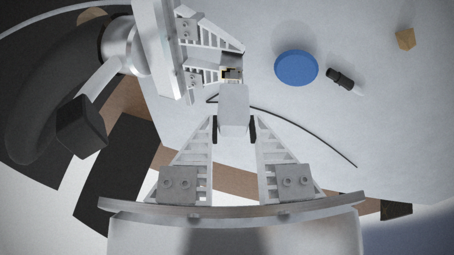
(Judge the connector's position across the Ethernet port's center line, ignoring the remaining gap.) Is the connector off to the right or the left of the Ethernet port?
It's off to the right.
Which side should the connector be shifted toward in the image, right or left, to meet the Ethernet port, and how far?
Left, 2 mm
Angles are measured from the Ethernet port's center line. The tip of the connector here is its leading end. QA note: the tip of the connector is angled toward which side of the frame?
Left
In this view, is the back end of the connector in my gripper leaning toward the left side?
No
